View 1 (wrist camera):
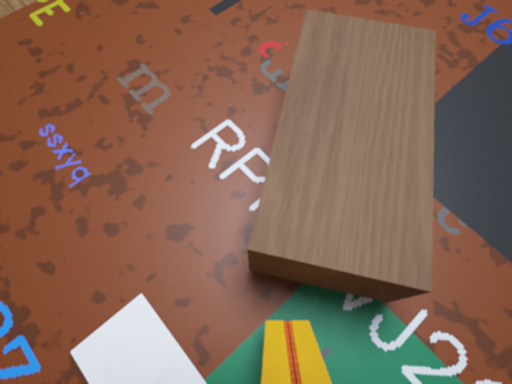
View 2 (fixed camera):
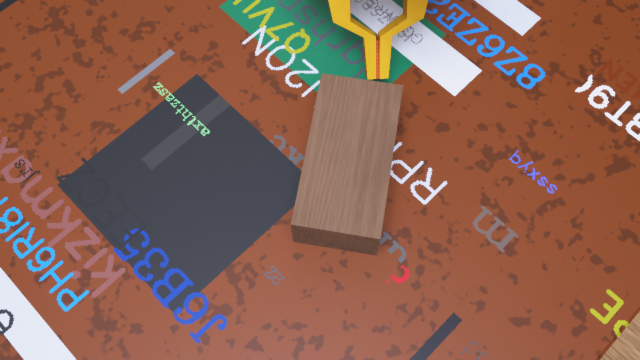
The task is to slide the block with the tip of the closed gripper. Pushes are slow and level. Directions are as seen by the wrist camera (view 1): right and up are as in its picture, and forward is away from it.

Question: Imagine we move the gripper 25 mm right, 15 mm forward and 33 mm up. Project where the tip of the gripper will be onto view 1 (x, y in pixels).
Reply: (353, 223)

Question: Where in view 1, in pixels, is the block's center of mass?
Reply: (344, 146)

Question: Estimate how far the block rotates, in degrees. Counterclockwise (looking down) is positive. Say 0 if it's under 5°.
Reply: 13
